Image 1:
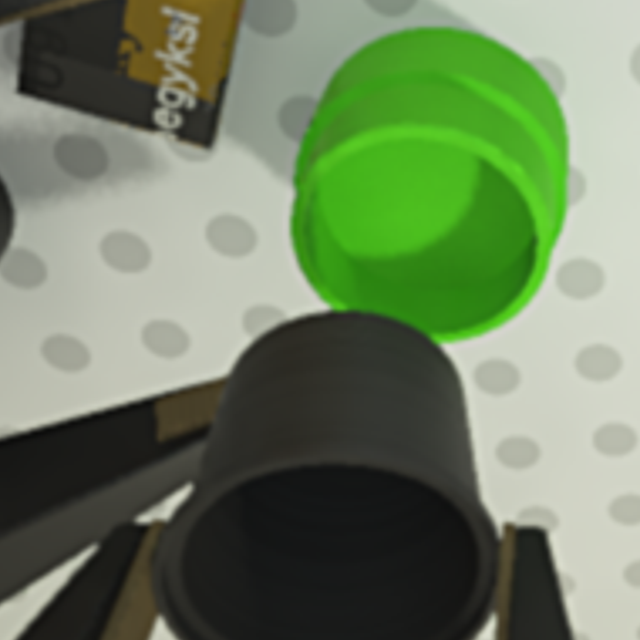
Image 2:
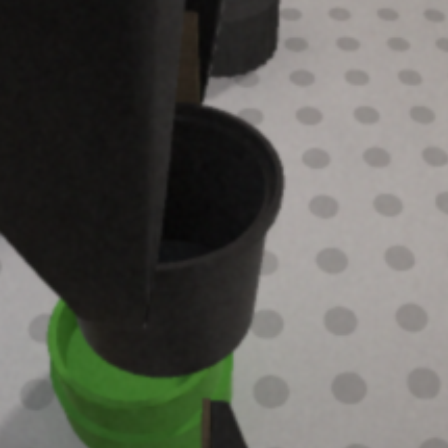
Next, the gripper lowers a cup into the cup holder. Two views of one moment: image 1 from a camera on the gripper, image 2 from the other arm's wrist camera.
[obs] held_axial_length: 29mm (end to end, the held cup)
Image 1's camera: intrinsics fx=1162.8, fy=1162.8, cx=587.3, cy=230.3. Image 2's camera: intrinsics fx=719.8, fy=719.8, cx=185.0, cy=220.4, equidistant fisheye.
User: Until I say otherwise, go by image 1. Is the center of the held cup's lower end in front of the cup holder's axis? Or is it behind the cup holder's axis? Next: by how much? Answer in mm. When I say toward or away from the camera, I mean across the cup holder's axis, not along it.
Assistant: 11.3 mm behind
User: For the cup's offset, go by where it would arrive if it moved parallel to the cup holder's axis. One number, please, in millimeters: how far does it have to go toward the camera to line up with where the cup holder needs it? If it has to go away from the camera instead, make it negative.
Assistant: +11.3 mm
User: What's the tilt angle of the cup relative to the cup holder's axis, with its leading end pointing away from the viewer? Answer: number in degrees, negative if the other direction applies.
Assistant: 2
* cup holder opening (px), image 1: (421, 242)
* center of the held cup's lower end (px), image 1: (346, 406)
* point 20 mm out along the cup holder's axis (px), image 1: (402, 329)
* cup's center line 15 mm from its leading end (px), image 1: (339, 491)
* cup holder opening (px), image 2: (134, 328)
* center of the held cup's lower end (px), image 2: (165, 303)
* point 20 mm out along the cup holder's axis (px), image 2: (122, 272)
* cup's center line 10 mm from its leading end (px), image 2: (162, 264)
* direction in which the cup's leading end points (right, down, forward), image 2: [0.03, 0.72, 0.70]
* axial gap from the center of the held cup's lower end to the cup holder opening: 23.4 mm
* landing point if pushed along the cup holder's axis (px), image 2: (173, 367)
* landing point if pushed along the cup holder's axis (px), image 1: (374, 298)
